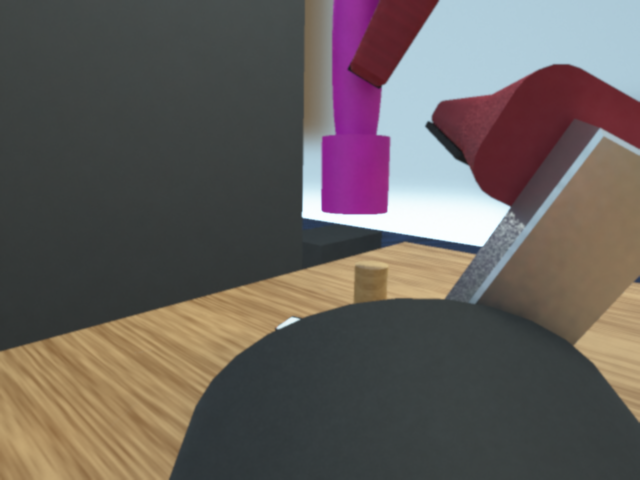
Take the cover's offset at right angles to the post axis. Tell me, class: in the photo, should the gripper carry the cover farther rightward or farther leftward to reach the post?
It should carry it farther rightward.

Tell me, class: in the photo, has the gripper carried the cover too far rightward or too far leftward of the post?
It has carried it too far leftward.

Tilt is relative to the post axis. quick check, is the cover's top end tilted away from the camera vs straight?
yes

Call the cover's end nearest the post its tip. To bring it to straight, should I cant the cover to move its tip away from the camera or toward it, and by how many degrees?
Tip away from the camera, 3°

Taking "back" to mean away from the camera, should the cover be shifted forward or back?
back
